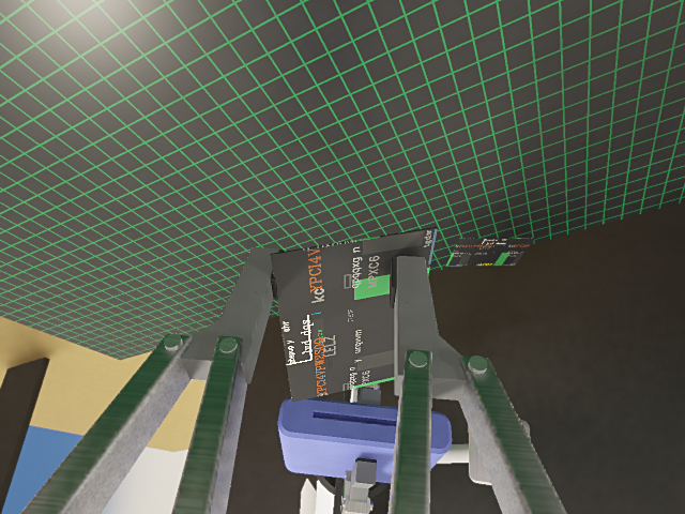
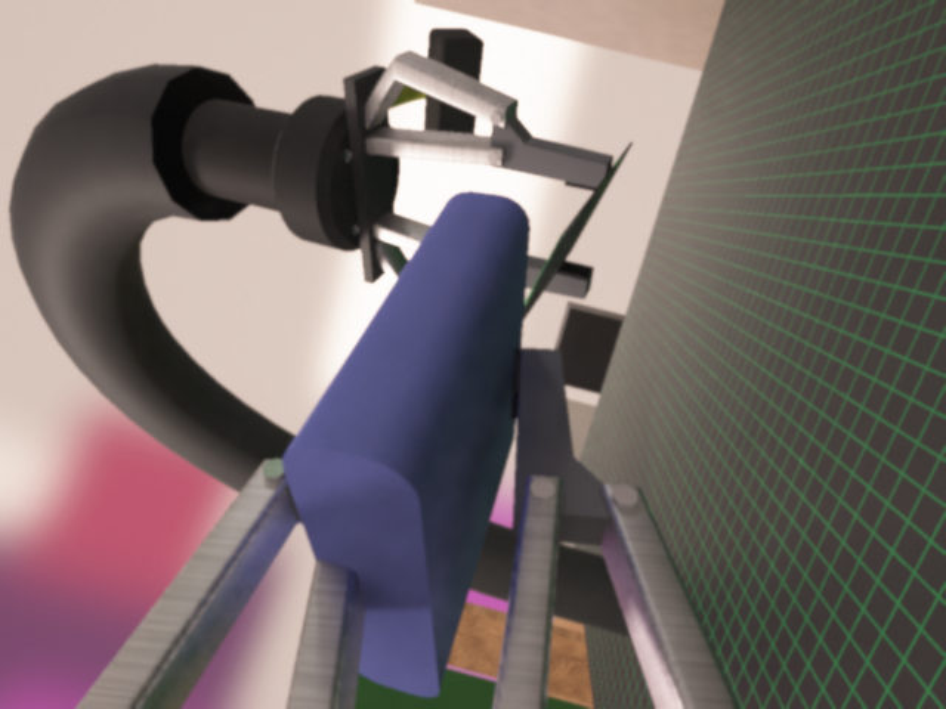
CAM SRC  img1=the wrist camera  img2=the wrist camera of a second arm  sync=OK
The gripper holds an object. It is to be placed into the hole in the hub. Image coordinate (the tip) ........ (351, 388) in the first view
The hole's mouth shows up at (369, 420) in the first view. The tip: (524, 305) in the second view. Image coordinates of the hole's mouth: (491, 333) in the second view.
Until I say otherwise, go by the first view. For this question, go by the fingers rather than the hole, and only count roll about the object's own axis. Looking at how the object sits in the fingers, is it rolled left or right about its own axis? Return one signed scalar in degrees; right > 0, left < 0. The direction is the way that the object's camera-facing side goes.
19.1
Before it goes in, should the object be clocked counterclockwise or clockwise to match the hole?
clockwise
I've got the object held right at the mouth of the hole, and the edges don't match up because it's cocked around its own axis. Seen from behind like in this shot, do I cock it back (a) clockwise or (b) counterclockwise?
a
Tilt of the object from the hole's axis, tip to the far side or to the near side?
near side
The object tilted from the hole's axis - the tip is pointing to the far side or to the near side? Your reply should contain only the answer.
near side
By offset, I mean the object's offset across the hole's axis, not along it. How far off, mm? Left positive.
12 mm
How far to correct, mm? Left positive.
-12 mm
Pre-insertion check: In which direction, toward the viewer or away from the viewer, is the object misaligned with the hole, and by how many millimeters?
Away from the viewer, 1 mm
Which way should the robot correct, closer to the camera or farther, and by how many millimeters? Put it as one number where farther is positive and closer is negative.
-1 mm
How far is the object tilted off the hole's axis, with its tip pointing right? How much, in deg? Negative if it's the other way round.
5.6
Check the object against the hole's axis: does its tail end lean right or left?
left
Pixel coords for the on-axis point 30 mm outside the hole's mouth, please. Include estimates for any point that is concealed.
(376, 397)
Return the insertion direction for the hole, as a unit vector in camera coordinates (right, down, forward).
[-0.05, 0.61, 0.79]
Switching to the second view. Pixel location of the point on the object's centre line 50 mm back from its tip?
(572, 237)
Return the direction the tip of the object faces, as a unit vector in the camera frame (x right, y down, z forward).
[-0.42, 0.57, -0.71]
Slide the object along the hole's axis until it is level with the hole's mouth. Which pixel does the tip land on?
(502, 367)
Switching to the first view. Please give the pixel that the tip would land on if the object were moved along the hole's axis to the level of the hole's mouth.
(347, 410)
